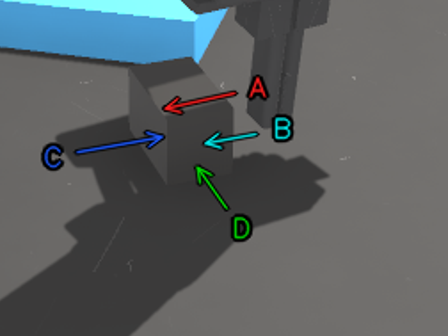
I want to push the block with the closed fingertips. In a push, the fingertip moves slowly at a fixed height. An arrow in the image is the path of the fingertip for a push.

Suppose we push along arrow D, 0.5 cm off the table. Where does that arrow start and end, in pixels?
From [226, 208] to [197, 167]

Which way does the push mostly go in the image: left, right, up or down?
up

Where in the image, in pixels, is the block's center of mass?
[179, 119]

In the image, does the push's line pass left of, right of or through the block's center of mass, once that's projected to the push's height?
Through it

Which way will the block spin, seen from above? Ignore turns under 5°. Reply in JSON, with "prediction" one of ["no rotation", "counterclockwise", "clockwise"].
{"prediction": "no rotation"}
